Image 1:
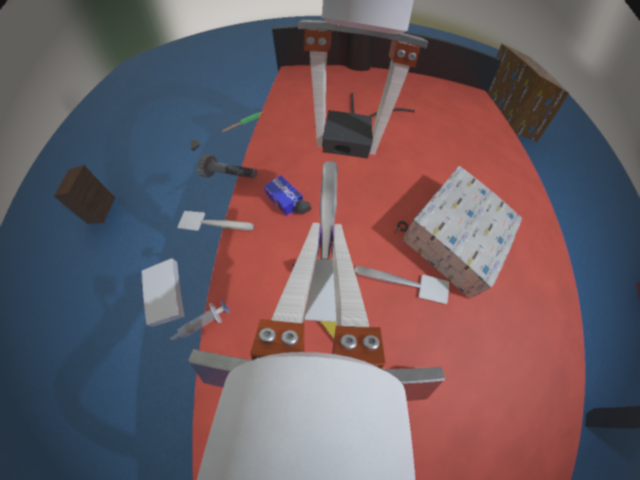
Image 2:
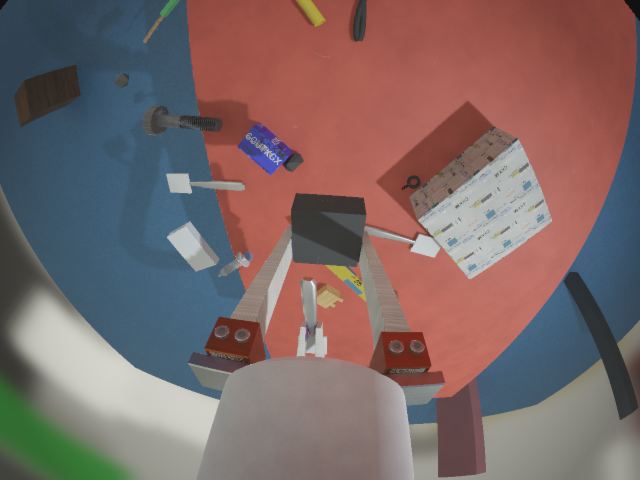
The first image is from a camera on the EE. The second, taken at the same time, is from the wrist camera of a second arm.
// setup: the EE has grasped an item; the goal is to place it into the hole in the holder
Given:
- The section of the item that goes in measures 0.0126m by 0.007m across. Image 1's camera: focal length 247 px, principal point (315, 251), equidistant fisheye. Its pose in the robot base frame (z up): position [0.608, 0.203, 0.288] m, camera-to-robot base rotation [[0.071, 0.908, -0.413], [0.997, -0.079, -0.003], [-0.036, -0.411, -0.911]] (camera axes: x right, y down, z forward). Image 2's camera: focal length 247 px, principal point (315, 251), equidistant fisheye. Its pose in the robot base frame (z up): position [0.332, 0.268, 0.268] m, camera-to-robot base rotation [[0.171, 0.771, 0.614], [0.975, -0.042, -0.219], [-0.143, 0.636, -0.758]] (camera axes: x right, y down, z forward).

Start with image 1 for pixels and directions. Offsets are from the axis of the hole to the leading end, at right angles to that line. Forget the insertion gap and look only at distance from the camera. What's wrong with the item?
Too close to the camera.
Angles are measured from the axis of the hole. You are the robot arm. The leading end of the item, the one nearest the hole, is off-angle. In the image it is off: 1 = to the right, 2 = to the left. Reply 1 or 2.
2
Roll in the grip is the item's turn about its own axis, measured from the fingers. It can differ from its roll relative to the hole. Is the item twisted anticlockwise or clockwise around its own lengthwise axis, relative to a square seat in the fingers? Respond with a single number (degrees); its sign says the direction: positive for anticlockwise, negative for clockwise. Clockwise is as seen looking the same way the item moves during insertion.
0
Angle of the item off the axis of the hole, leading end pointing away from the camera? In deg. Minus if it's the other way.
2
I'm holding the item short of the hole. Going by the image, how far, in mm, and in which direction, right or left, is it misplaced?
8.5 mm, left
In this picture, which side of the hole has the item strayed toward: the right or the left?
It has strayed toward the left.
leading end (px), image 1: (330, 162)
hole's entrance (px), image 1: (342, 149)
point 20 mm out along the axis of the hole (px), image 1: (340, 165)
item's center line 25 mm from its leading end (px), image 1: (329, 185)
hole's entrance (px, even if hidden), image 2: (320, 254)
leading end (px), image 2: (307, 278)
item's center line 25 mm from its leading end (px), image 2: (309, 299)
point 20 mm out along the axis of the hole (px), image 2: (319, 273)
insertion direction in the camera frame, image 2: [0.02, -0.74, -0.68]
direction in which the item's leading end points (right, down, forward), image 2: [-0.03, -0.76, -0.65]
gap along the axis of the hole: 22.1 mm
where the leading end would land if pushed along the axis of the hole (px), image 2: (307, 257)
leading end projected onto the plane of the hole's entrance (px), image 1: (333, 144)
